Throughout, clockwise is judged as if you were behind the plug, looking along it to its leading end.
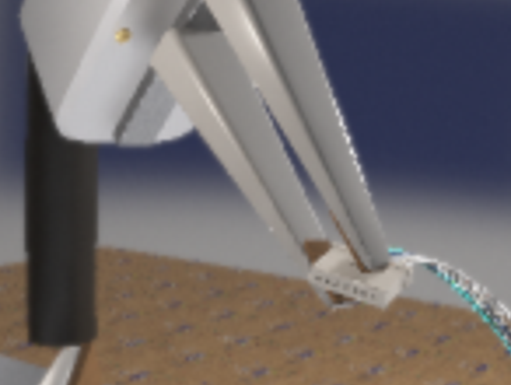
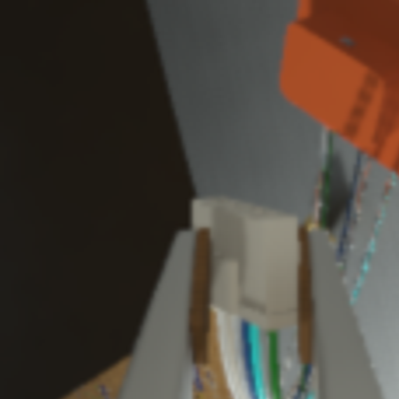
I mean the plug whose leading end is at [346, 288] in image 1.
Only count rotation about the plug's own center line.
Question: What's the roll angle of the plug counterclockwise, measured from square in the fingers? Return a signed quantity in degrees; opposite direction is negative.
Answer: -31
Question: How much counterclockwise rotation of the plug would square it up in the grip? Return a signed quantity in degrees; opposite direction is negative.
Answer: 31
